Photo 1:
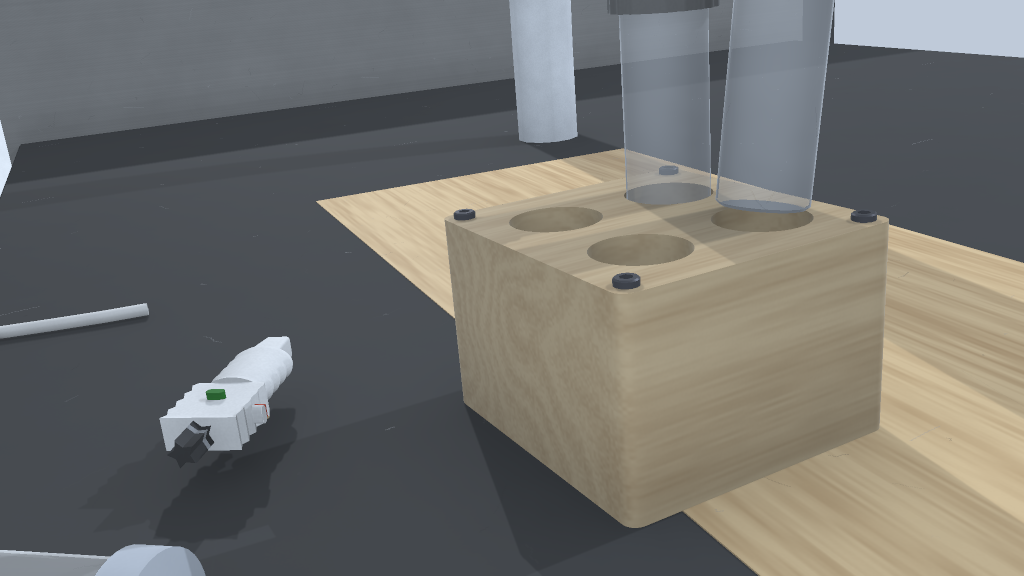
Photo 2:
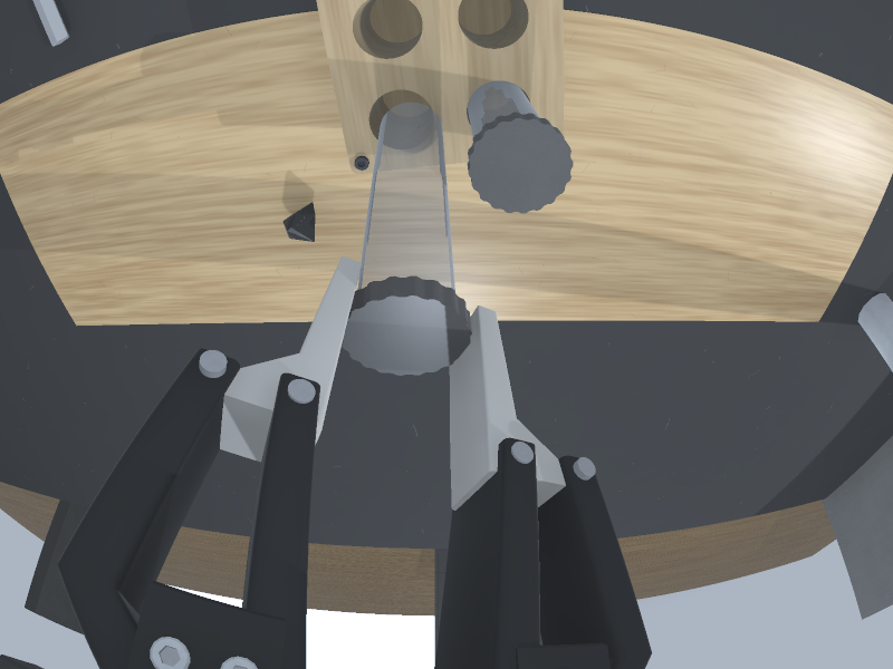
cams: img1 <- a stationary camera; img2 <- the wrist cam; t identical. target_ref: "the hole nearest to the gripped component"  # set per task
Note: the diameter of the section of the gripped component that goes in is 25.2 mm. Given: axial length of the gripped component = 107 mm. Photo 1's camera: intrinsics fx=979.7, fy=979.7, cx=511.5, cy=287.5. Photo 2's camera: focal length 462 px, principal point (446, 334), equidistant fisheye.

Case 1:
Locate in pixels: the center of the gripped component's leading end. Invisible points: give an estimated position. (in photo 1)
(762, 206)
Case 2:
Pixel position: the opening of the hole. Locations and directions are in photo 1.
(761, 217)
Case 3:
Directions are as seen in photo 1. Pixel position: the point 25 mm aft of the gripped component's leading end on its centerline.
(771, 112)
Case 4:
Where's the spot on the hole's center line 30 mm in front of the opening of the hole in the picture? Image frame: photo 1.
(761, 105)
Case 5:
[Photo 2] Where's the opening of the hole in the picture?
(401, 120)
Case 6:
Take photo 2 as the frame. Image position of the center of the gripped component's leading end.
(411, 128)
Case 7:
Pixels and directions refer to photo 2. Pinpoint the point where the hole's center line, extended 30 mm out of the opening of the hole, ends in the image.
(395, 145)
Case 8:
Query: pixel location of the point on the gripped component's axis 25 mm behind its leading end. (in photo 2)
(410, 159)
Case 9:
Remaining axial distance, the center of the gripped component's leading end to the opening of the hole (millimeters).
1.9 mm
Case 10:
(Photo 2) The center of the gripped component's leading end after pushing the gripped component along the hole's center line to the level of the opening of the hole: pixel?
(411, 127)
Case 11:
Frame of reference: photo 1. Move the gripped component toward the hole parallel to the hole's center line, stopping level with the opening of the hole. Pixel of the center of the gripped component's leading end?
(762, 212)
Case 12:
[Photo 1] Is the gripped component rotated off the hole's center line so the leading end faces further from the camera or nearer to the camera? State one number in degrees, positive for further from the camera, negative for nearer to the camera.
-7
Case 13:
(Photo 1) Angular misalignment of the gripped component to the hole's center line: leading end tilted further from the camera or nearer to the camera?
Nearer
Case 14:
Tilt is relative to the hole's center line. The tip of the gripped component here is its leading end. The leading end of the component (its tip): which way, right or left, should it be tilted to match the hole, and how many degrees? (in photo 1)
Right, 5°
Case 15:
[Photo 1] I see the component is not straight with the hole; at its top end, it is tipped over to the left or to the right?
It is tipped to the right.
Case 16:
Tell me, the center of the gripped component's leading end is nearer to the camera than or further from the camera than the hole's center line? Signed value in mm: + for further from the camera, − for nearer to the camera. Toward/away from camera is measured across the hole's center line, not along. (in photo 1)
5.1
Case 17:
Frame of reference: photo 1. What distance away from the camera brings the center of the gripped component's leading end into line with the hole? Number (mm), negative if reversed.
-5.1
